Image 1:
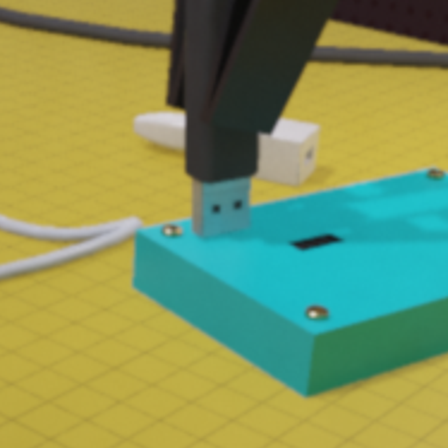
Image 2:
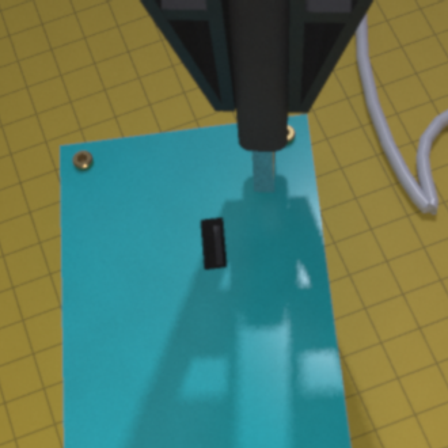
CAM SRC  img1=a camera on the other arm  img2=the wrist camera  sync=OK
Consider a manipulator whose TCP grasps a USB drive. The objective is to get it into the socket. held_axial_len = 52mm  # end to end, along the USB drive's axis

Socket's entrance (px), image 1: [316, 242]
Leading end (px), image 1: [220, 230]
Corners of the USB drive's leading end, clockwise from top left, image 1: [190, 232], [238, 222], [250, 228], [201, 238]
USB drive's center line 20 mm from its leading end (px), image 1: [222, 135]
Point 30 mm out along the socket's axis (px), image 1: [335, 100]
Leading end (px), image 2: [264, 170]
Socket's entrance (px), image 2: [213, 243]
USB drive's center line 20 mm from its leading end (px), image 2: [262, 91]
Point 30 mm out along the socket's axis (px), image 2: [186, 136]
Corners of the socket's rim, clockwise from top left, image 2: [199, 219], [223, 216], [227, 267], [203, 270]
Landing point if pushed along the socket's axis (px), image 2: [265, 173]
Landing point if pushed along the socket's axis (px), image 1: [220, 235]

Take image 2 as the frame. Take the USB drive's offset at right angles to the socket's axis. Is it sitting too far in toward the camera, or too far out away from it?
Too far out away from it

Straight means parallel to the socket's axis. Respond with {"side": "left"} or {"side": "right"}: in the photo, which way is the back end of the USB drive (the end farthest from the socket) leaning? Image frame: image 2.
{"side": "right"}

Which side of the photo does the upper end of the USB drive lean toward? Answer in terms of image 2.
The right.

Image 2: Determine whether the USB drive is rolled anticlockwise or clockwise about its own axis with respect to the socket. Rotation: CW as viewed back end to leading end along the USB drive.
Clockwise

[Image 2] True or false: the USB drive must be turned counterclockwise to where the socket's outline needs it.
True

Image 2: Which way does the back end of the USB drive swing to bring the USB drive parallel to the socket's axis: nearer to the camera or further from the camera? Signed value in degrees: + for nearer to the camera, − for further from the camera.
2

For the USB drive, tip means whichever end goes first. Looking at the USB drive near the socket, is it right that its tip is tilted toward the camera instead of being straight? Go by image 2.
Yes

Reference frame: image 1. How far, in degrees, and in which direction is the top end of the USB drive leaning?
4° to the left
